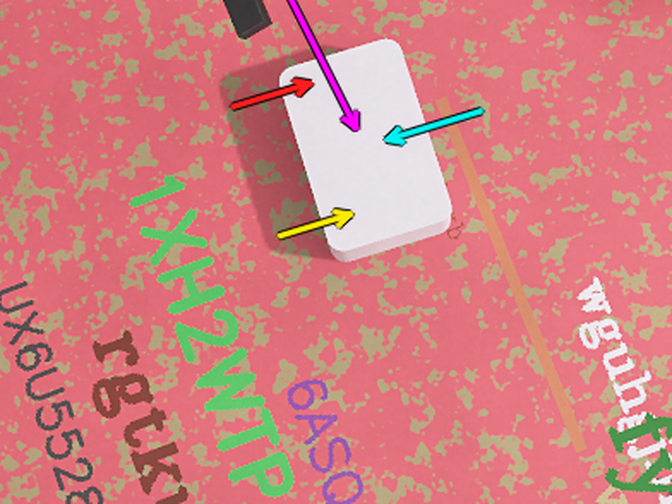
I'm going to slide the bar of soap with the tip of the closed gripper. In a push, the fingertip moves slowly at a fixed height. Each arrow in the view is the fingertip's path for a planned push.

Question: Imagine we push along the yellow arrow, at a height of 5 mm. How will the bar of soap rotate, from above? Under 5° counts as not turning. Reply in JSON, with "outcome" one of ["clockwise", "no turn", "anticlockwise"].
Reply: {"outcome": "anticlockwise"}
